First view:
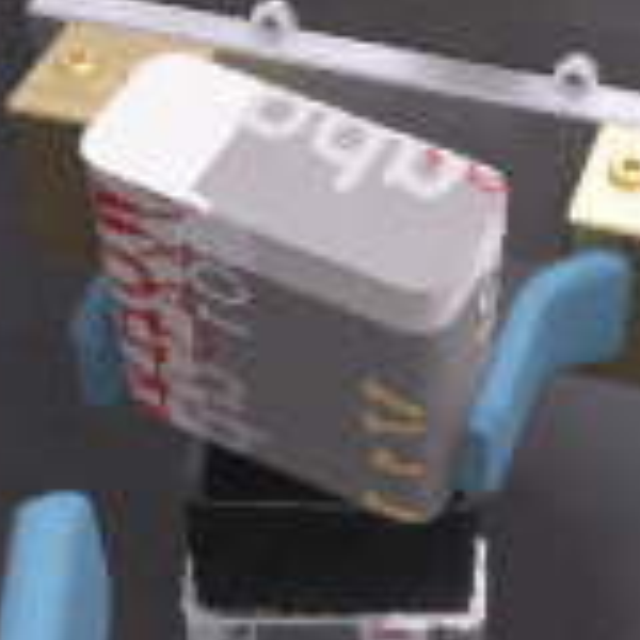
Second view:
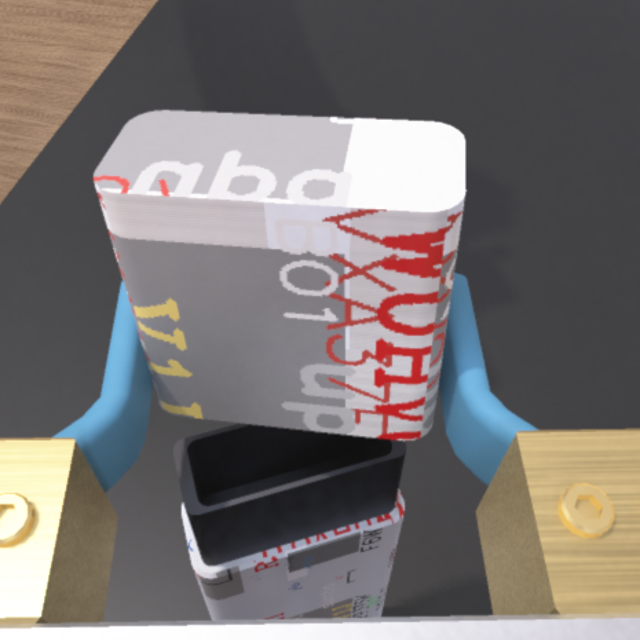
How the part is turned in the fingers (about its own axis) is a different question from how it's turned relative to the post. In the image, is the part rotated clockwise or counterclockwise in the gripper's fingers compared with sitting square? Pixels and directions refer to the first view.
clockwise

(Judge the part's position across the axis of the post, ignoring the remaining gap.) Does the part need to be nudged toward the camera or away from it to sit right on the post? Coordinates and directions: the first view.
Away from it

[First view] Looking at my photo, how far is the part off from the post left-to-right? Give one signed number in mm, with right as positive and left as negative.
-2.5 mm

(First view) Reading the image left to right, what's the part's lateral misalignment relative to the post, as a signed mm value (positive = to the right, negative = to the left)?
-2.5 mm

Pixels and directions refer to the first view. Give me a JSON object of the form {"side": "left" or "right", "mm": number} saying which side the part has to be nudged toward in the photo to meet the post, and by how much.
{"side": "right", "mm": 2.5}

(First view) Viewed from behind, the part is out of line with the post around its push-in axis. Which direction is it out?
Clockwise

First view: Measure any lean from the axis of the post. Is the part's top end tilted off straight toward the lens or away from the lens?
Toward the lens, 5.9 degrees.
